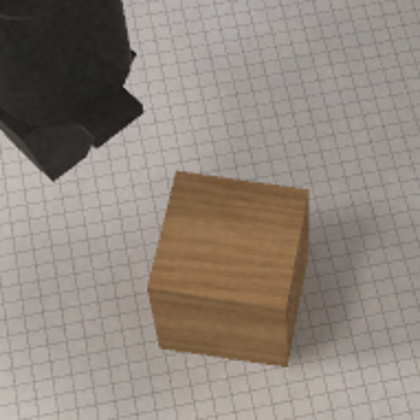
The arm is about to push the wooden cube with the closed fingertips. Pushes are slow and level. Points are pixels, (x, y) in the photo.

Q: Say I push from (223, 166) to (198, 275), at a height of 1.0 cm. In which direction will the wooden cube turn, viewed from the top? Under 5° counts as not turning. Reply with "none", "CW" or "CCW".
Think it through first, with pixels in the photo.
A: In the photo, it goes mostly down.
The center of mass is at (232, 270). Projected to the push's height, it's at (234, 291).
The push's line passes left of the center of mass.
Pushing down, left of the center of mass, turns it counterclockwise.
Answer: CCW
